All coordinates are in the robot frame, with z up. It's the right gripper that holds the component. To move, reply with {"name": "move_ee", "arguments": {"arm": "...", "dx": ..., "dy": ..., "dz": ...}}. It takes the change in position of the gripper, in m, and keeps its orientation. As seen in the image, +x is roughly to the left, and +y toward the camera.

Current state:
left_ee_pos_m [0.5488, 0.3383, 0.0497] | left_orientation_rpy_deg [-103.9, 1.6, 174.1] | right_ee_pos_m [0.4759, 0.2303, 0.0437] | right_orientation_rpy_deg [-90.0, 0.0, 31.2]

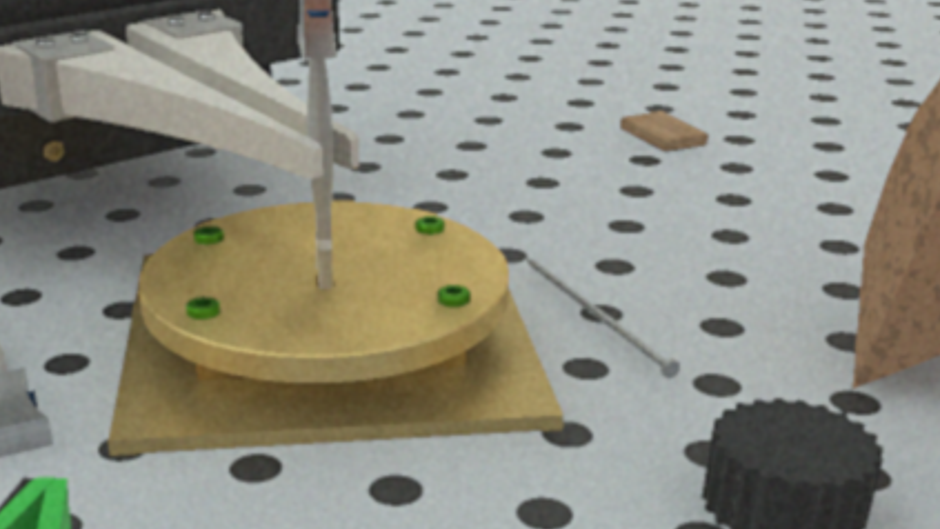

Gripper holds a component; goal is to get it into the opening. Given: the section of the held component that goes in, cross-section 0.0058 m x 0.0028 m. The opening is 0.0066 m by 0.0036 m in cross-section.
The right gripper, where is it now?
[0.4759, 0.2303, 0.0437]
